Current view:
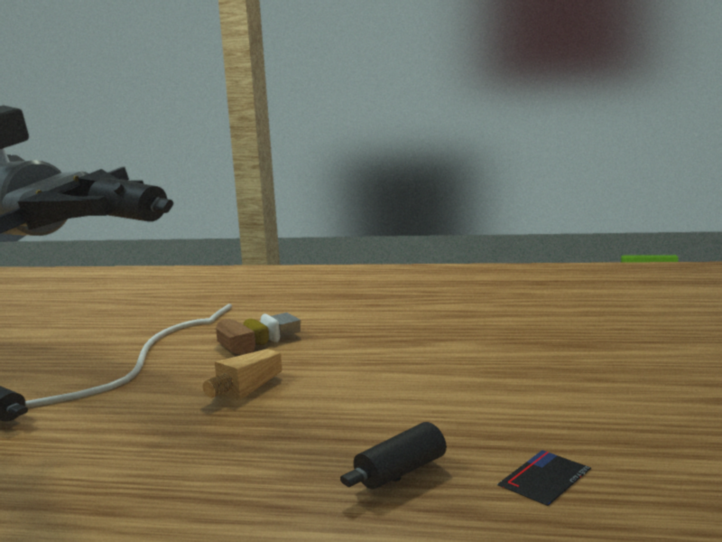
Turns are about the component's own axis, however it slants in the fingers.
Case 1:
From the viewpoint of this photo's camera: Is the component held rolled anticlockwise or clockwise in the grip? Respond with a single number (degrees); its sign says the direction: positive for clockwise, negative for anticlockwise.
-31
